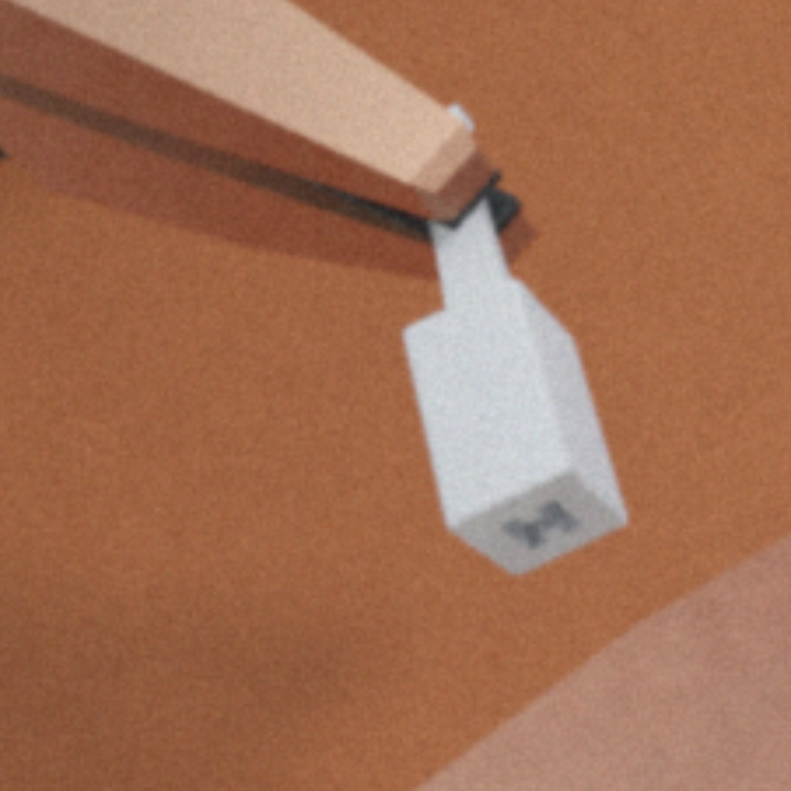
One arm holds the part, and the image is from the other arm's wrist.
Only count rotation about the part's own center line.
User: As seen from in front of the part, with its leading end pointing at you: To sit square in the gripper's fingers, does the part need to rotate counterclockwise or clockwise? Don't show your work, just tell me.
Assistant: Clockwise

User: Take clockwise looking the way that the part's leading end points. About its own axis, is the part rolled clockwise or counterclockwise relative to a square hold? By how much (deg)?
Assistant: Clockwise, 5 deg
